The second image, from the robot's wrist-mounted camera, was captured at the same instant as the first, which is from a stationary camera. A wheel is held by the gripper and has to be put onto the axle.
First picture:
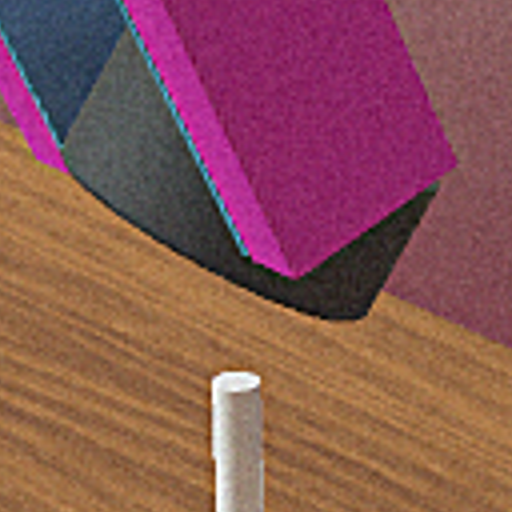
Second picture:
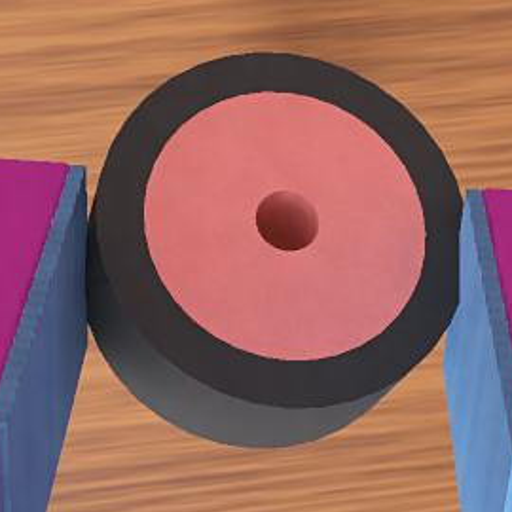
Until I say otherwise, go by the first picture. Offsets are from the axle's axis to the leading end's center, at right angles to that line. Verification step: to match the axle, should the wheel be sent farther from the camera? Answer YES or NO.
NO
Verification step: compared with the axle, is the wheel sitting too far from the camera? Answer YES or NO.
YES
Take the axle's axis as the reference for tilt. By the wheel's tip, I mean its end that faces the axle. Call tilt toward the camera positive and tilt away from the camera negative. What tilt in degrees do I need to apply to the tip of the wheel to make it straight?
-9.5°
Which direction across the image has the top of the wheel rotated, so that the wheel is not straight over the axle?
Right
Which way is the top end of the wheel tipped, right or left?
It's tipped right.
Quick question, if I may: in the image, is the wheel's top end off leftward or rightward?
It is off 30.5° rightward.
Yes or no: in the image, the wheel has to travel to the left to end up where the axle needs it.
No
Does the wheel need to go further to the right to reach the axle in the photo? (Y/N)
Y
